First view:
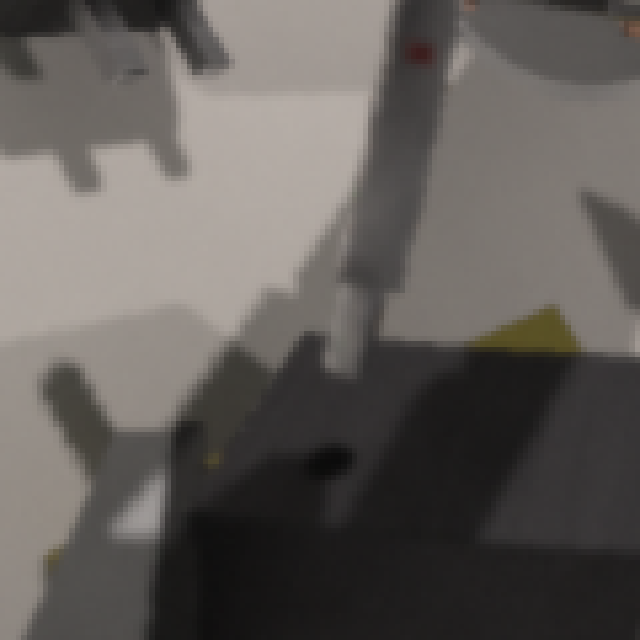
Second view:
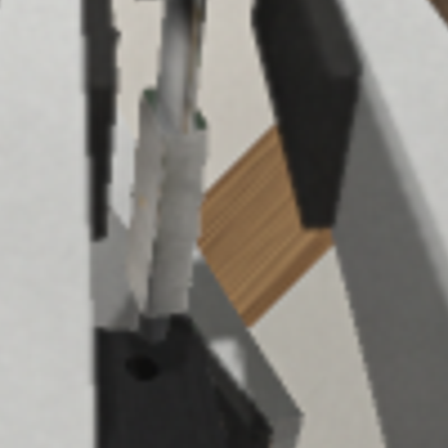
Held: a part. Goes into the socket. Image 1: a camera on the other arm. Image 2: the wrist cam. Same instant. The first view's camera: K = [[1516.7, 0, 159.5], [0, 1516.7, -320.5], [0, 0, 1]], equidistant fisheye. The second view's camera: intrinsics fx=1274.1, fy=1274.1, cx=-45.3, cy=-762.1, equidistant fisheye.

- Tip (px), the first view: (346,367)
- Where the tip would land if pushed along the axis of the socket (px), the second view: (136,375)
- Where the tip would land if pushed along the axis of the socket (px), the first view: (345,452)
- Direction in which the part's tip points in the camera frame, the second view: [0.00, 1.00, -0.01]
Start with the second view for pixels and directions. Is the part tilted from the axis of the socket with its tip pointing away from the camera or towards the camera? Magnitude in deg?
Away, 16°
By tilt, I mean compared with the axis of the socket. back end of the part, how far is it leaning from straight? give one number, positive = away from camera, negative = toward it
-16°
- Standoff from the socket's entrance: 6.3 mm
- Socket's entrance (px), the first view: (329,462)
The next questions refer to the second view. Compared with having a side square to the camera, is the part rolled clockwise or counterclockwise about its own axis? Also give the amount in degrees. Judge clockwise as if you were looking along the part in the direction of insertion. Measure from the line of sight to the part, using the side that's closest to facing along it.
Can't tell exactly from this view: probably between 3° counterclockwise and 47° counterclockwise. I'd look again from closer, or from another side.
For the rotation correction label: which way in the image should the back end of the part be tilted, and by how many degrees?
Right, 5°
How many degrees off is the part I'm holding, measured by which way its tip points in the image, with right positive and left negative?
5°
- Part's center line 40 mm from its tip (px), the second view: (183,15)
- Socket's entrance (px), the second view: (142,367)
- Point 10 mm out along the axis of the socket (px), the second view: (164,291)
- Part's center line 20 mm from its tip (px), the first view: (415,61)
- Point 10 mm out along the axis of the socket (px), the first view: (331,323)
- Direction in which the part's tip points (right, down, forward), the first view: [-0.21, 0.96, -0.17]
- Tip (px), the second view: (150,327)
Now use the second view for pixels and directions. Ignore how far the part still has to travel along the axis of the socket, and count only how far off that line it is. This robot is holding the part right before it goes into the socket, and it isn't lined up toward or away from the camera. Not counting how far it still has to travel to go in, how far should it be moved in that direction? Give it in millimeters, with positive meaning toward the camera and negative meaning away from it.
-1.6 mm
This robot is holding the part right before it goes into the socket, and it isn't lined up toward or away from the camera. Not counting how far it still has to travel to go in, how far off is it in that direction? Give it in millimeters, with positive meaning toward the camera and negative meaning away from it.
+1.6 mm
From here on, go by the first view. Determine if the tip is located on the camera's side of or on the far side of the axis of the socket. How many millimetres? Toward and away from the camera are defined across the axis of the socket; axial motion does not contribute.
Far side, 1.3 mm
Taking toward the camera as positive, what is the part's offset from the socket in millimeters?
-1.3 mm
